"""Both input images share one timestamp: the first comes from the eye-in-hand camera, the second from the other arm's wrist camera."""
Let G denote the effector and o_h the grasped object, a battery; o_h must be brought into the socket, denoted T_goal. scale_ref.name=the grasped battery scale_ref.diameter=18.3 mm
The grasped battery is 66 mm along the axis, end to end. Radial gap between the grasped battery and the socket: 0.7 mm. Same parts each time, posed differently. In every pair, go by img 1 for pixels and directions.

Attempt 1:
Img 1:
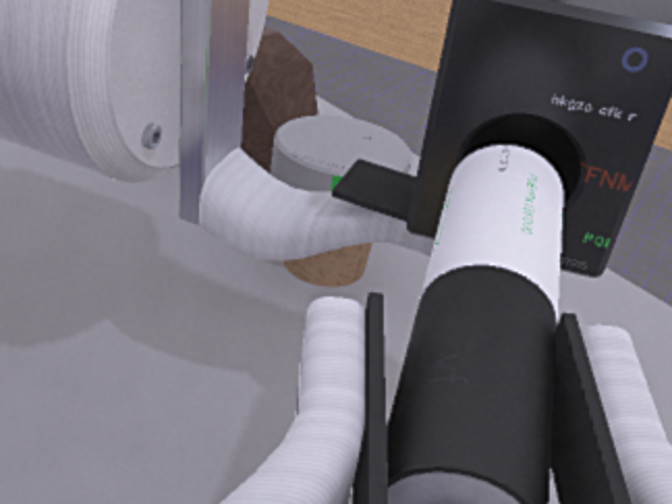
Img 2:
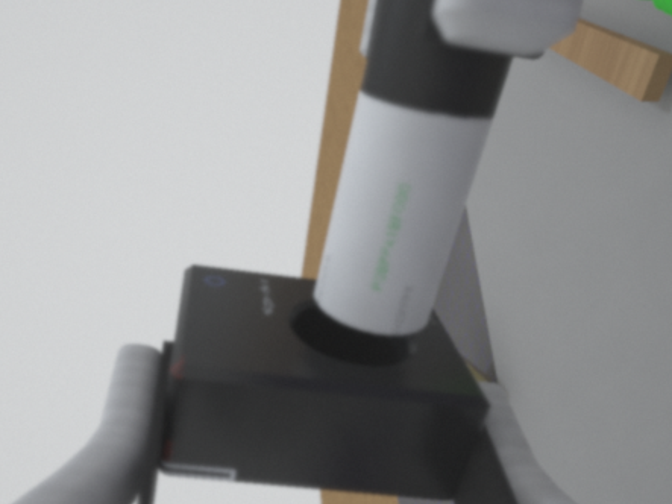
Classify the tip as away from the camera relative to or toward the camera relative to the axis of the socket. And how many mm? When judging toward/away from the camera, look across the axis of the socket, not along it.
away, 1 mm

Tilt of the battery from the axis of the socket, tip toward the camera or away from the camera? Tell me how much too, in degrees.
0°

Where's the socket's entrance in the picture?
(520,171)

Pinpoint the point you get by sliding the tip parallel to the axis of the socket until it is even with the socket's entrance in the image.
(508,176)

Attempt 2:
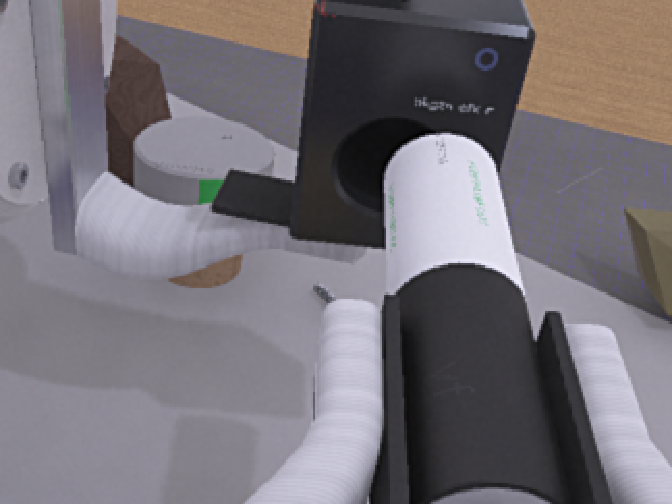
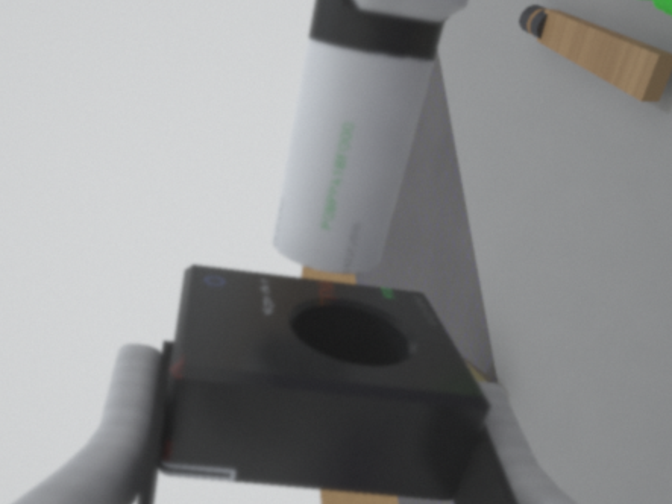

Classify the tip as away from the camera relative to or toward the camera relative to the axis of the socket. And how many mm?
toward, 4 mm

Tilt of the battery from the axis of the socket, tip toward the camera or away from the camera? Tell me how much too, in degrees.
0°

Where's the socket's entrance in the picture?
(392,170)

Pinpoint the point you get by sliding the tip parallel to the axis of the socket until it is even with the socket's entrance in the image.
(435,147)

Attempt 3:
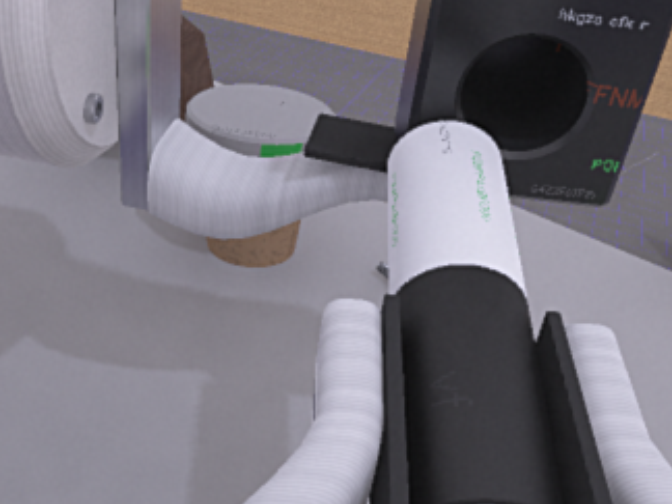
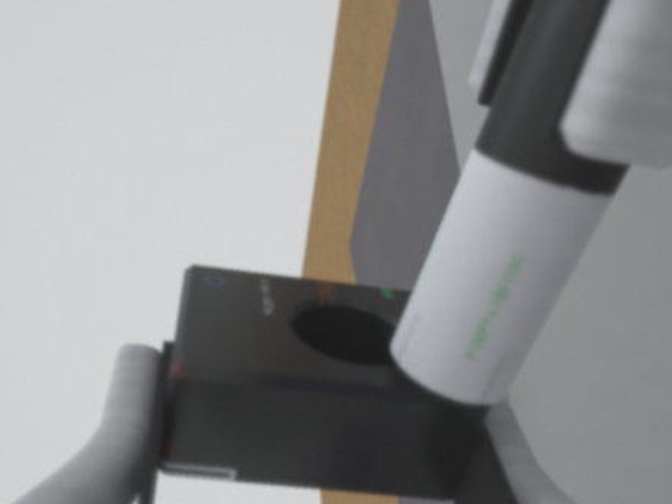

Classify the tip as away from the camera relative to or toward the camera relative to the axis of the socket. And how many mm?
away, 8 mm

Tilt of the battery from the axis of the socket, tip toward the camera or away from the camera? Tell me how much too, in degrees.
toward, 5°

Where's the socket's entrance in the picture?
(524,99)

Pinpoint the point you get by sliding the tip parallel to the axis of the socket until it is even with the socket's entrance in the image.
(443,164)

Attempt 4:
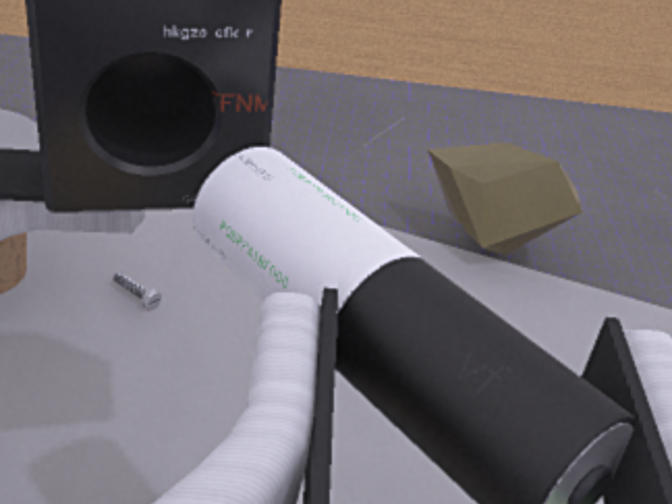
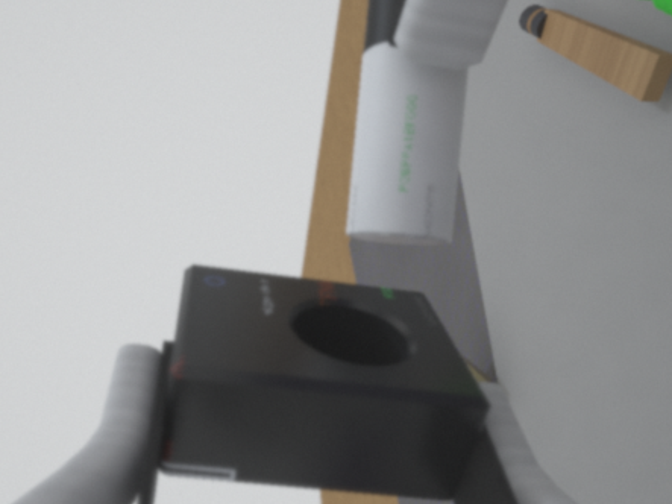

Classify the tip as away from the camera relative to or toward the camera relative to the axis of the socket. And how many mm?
away, 10 mm

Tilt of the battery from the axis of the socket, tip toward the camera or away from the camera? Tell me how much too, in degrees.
toward, 3°

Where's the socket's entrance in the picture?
(152,116)

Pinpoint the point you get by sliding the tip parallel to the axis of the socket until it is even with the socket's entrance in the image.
(234,159)
